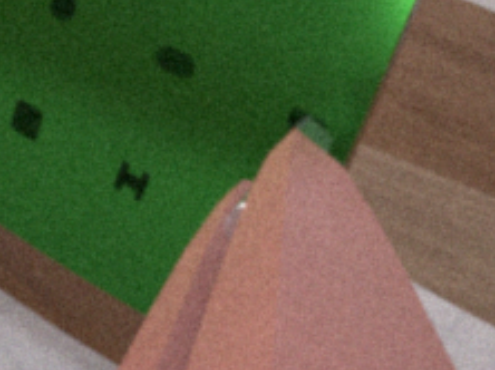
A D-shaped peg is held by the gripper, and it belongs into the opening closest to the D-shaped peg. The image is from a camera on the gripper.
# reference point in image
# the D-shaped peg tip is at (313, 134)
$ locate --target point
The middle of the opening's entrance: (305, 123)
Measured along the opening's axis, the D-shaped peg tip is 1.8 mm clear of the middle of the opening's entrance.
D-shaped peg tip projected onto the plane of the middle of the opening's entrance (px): (315, 133)
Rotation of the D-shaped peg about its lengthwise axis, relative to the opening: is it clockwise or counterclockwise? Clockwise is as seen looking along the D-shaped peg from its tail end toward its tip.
Clockwise
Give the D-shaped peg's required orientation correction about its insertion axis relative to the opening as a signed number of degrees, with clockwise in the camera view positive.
-21°
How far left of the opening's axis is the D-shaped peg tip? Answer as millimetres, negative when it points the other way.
-2.1
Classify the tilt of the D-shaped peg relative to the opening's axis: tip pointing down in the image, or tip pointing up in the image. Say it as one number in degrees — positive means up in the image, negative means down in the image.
+2
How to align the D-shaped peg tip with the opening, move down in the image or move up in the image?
Up
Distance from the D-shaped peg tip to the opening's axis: 2.8 mm
